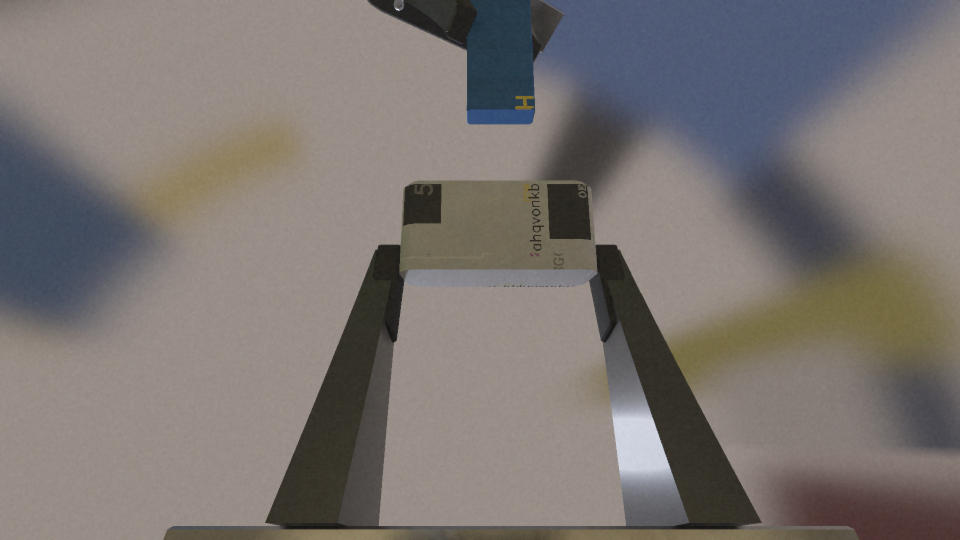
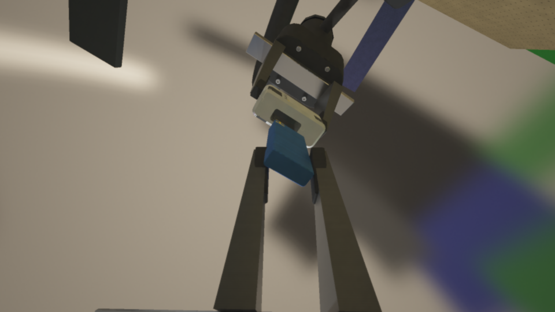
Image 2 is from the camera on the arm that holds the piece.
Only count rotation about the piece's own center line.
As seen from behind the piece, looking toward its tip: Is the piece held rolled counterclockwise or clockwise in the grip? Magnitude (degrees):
clockwise, 31.7°
